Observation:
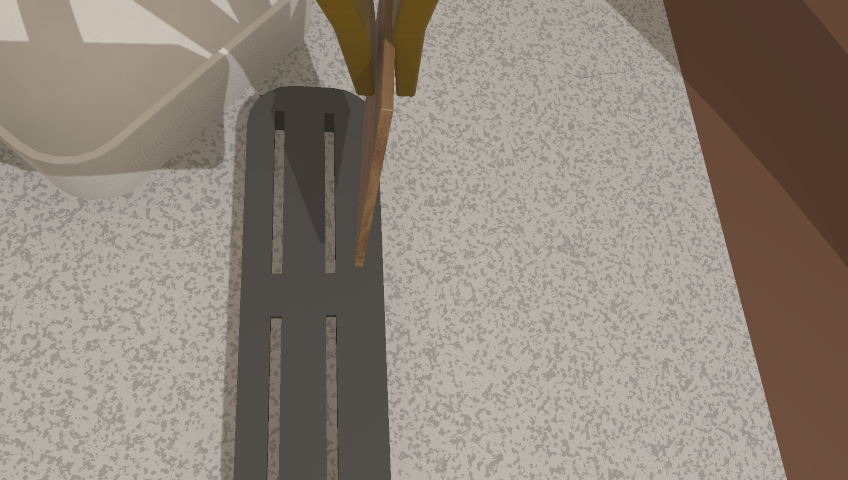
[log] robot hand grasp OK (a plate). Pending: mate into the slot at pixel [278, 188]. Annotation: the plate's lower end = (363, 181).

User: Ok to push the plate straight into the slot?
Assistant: No. Tilt the plate's top 13° to the near side, pivoting on its bottom. Turn it 5° counterclockwise, as seen from its top. Move the plate 26.6 mm left and 6.4 mm to the far side. Then guide it straight in.
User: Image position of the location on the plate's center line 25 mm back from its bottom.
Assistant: (372, 125)
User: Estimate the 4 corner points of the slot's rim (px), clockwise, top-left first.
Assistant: (274, 110), (284, 111), (282, 273), (271, 273)
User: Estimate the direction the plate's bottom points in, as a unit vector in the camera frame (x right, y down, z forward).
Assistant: [-0.18, 0.50, 0.85]
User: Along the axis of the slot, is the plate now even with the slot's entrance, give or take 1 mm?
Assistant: no
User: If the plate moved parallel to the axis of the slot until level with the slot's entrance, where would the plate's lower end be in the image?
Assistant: (356, 211)
